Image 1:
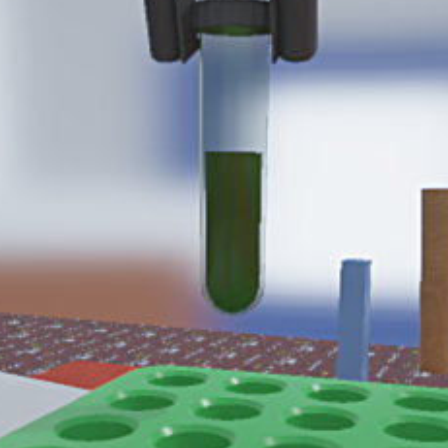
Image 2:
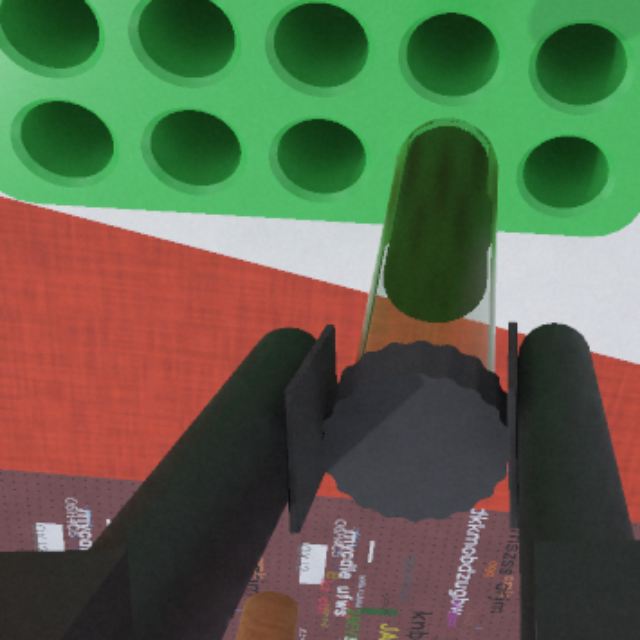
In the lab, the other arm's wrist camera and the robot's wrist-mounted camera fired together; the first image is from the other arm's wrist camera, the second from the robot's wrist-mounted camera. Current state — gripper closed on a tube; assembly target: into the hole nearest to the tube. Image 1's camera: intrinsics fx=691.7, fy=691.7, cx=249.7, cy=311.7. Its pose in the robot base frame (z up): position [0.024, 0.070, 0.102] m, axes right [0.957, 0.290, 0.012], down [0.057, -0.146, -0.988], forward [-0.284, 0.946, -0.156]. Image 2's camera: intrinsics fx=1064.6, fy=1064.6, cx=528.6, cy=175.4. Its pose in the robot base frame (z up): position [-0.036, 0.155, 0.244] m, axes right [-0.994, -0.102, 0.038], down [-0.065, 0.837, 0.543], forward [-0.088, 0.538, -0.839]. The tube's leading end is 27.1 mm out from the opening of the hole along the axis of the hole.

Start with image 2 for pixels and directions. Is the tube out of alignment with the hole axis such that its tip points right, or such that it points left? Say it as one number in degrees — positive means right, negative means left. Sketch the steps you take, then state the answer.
Tip at [449, 146]
50 mm back along its center line: [433, 292]
If it were straight, that would be at [441, 317]
The difference has a component of 9.3 px left
At about 6.62 px/mm, that's 9.3 / 6.62 = 1.4 mm
Its tail end leans asin(1.4 / 50) = 2° that way, so its tip points right
So: +2

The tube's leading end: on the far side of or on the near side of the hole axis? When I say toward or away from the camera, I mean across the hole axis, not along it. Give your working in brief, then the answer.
Image 2: tip at [449, 146], hole at [452, 58]
Image 1: tip at [232, 314], hole at [227, 408]
Let g be the gap along the axis, d the offset away from image 2's camera, and s the offset to the right in image 2
s ≈ 0.2 mm
In image 2 it looks 16.8 mm out along the axis: 0.45 g + 0.89 d = 16.8
In image 1 it looks 27.3 mm out along the axis: 0.96 g + 0.28 d + 0.09 s = 27.3
Solving: g = 26.9 mm, d = 5.3 mm
So: Far side

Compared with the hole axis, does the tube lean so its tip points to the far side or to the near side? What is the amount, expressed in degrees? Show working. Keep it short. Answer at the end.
If it were straight, the tube would be seen about 31° from end-on
It's seen about 26° from end-on
Its tail end leans 31 - 26 = 5° to the near side, so its tip points to the far side
So: 5° to the far side
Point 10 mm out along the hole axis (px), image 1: [227, 375]
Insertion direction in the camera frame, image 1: [-0.01, 0.99, 0.16]
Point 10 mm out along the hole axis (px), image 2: [451, 81]
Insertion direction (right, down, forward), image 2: [-0.04, -0.54, 0.84]
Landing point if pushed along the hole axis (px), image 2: [452, 80]
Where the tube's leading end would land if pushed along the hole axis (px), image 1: [231, 403]
